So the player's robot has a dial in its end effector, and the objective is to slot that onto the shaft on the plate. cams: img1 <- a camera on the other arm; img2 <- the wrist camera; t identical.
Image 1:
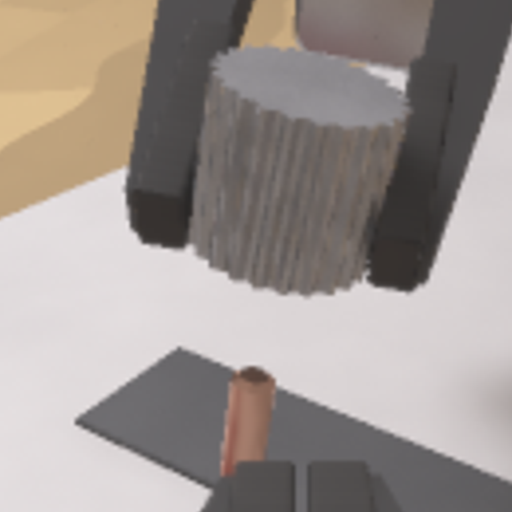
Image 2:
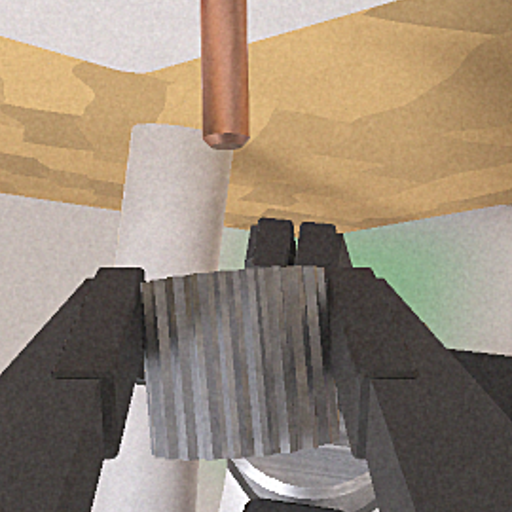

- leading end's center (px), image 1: x=277, y=247
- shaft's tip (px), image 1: x=254, y=374
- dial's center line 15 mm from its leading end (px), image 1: x=298, y=146
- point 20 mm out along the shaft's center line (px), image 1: x=270, y=254
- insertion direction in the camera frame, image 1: [-0.14, 0.76, 0.64]
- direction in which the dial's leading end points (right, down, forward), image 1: [-0.21, 0.74, 0.64]
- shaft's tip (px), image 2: x=226, y=146
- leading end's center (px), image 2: x=231, y=277
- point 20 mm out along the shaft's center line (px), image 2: x=228, y=284
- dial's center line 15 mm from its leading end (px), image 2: x=241, y=384
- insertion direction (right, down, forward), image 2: [-0.02, -1.00, 0.04]
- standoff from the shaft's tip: 19.3 mm
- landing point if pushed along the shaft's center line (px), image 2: x=228, y=140
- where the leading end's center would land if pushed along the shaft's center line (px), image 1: x=261, y=362
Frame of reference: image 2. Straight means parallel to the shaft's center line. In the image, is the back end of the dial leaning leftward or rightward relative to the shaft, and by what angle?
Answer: Rightward, 4°
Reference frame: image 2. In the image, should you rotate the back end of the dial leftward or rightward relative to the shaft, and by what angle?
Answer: Leftward, 4°
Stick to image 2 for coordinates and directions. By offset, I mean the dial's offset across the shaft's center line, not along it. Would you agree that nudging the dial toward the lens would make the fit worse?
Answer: Yes
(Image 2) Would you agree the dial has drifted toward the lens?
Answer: Yes
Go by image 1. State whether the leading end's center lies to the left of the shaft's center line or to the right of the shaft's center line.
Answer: right
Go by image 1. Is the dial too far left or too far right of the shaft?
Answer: right
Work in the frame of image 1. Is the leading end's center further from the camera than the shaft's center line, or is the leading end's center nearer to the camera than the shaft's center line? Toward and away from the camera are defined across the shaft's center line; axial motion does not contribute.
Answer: further
